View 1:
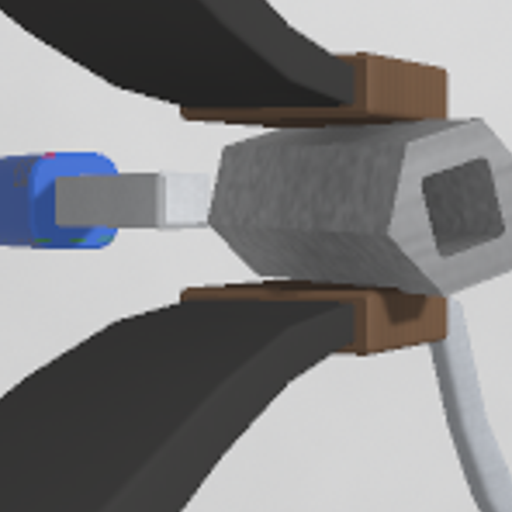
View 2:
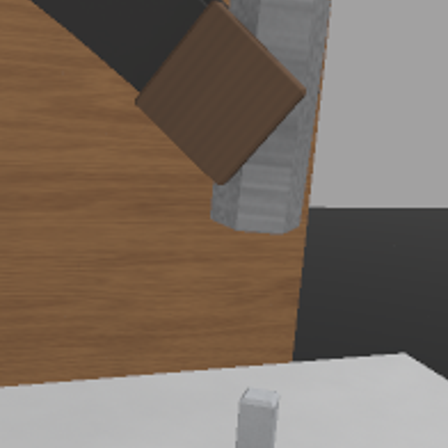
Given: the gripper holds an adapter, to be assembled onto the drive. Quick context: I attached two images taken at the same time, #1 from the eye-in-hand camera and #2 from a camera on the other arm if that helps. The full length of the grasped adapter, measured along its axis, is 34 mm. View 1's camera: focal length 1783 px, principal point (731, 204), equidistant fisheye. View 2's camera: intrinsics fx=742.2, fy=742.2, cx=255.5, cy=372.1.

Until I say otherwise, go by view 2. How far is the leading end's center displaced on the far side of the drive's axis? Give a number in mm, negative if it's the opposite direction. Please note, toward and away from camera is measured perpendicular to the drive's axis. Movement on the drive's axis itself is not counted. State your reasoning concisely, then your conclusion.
View 2: leading end at (255, 223), drive at (260, 394)
View 1: leading end at (271, 200), drive at (186, 200)
Let g be the gap along the axis, d the offset away from view 2's camera, and s the offset to the right in view 2
s ≈ -3.4 mm
In view 2 it looks 27.6 mm out along the axis: 0.91 g + 0.4 d + 0.01 s = 27.6
In view 1 it looks 0.0 mm across the axis (down is positive): -0.99 d - 0.15 s = 0.0
Solving: g = 30.1 mm, d = 0.5 mm
Final answer: 0.5
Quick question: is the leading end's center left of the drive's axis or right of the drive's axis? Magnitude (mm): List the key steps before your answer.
Leading end at (255, 223), drive at (260, 394)
Gap along the axis ≈ 29.9 mm
Pushed straight on, it lands at (241, 391)
Its miss has a component of 19.3 px left
Scale that way ≈ 5.63 px/mm
Offset = 19.3 / 5.63 = 3.4 mm
Final answer: 3.4 mm left
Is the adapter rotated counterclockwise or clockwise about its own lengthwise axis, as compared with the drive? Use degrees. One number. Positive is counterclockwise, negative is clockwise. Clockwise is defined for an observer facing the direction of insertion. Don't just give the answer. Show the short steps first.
Across its leading end, its midline runs from (212, 219) to (296, 227)
Matched to the drive, that would run from (214, 217) to (296, 230)
So it's rolled about 17° counterclockwise
Final answer: 17
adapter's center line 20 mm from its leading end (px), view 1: (376, 203)
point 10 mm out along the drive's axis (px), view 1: (222, 200)
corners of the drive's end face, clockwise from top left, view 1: (164, 176), (208, 177), (208, 224), (164, 224)
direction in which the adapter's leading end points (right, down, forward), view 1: [-0.67, -0.02, 0.74]
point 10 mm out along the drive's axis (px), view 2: (265, 341)
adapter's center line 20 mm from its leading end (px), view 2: (270, 93)
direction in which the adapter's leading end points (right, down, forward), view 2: [-0.12, 0.91, 0.40]
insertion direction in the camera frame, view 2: [-0.08, 0.92, 0.38]
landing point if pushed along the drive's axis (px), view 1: (158, 200)
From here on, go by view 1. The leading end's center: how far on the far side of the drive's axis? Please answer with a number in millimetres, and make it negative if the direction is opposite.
-3.5
